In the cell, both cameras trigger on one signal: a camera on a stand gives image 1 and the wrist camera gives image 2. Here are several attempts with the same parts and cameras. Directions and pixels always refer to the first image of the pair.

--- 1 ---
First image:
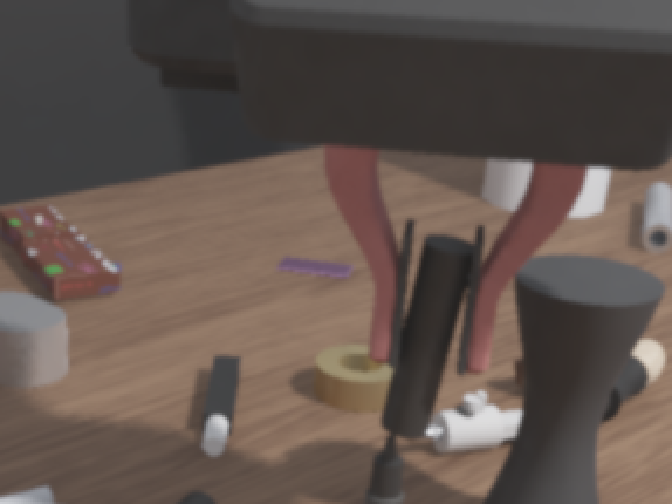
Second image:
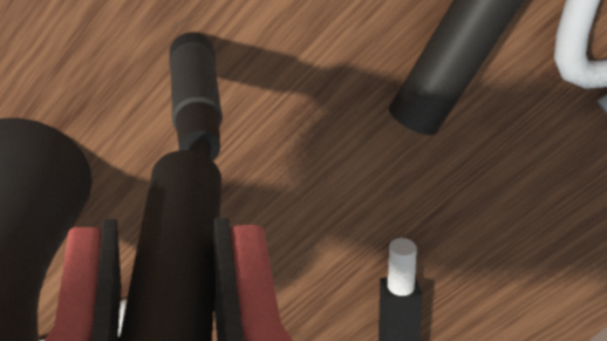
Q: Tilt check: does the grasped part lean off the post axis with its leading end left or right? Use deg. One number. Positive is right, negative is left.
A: -6
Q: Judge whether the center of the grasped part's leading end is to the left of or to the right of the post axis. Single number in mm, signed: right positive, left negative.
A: 2.6
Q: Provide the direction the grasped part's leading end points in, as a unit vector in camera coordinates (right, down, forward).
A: [-0.14, 0.84, 0.53]
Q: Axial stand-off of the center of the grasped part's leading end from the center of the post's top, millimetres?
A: 3.4 mm

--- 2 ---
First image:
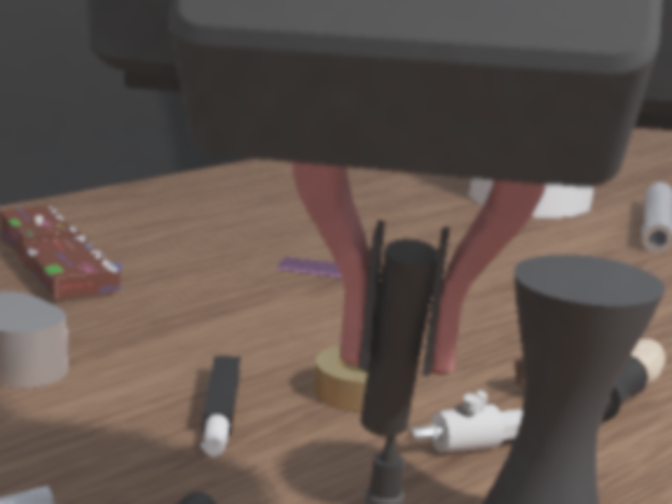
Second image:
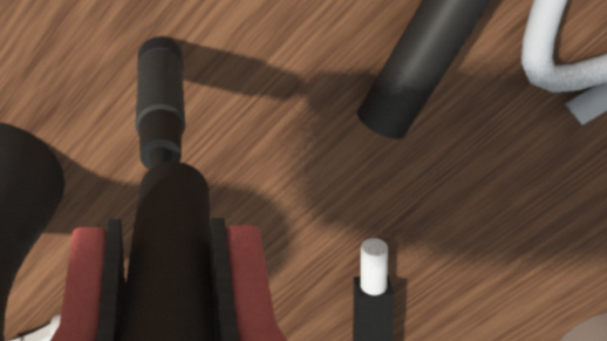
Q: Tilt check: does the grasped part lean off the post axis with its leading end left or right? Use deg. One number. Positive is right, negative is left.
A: -2
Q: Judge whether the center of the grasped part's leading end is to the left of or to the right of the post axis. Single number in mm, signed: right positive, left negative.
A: -2.2
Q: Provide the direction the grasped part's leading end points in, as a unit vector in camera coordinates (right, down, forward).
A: [-0.04, 0.76, 0.65]
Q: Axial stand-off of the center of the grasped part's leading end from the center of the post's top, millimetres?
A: 3.5 mm
